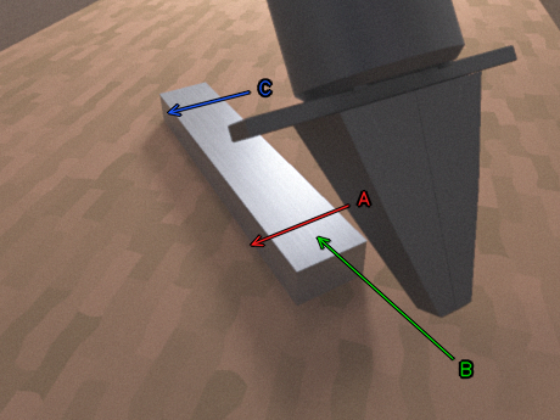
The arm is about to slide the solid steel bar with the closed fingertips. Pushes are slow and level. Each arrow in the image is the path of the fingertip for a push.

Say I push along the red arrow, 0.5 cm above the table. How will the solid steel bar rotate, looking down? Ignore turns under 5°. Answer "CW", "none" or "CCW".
CW
